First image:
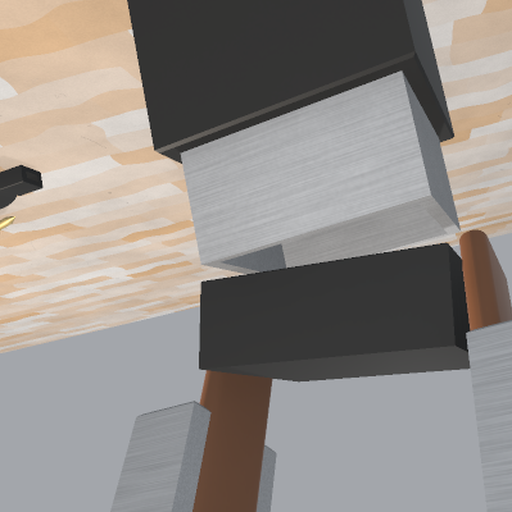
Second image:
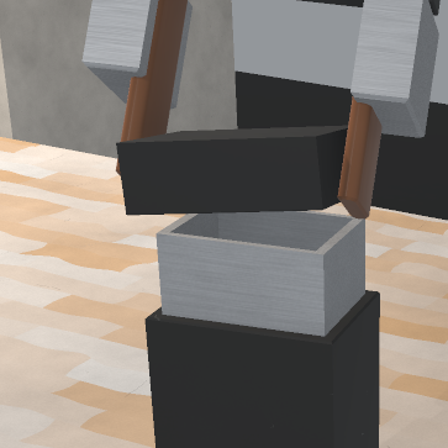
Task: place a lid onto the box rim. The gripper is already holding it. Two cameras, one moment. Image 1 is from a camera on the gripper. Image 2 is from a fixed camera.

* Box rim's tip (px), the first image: (342, 246)
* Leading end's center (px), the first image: (356, 286)
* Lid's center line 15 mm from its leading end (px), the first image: (358, 350)
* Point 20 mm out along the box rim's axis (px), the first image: (361, 335)
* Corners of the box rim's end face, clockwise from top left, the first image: (201, 264), (431, 194), (461, 231), (282, 281)
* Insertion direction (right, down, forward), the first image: [-0.21, -0.97, 0.11]
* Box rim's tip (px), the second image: (264, 225)
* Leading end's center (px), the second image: (251, 202)
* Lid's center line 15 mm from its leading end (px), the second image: (245, 147)
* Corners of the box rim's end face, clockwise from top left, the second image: (156, 233), (211, 198), (365, 217), (323, 254)
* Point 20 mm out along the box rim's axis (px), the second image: (261, 155)
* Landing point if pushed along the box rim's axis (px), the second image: (252, 231)
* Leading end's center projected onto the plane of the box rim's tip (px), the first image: (348, 252)
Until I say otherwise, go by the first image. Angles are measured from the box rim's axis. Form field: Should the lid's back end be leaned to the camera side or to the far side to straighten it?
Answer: The back end should be leaned 5° to the far side.
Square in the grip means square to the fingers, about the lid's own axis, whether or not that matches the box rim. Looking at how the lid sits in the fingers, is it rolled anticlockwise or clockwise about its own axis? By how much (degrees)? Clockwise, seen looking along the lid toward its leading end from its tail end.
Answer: Clockwise, 2 deg
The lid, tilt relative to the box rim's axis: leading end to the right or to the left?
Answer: Right
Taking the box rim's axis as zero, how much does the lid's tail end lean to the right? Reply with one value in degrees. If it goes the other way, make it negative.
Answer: -10
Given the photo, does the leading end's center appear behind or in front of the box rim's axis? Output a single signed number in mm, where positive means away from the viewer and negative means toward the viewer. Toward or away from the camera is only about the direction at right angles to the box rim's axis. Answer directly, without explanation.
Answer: 7
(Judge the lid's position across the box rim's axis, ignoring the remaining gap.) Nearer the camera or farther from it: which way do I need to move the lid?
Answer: Nearer the camera.
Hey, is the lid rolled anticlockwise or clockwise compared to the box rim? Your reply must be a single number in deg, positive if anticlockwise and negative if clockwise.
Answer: 3
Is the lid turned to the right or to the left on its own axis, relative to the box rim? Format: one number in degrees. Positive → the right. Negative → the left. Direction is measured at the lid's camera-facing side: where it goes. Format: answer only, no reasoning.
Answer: -3
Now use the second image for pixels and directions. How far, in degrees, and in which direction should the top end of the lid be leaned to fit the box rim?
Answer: 4° to the right
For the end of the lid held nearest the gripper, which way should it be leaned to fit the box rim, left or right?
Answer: right
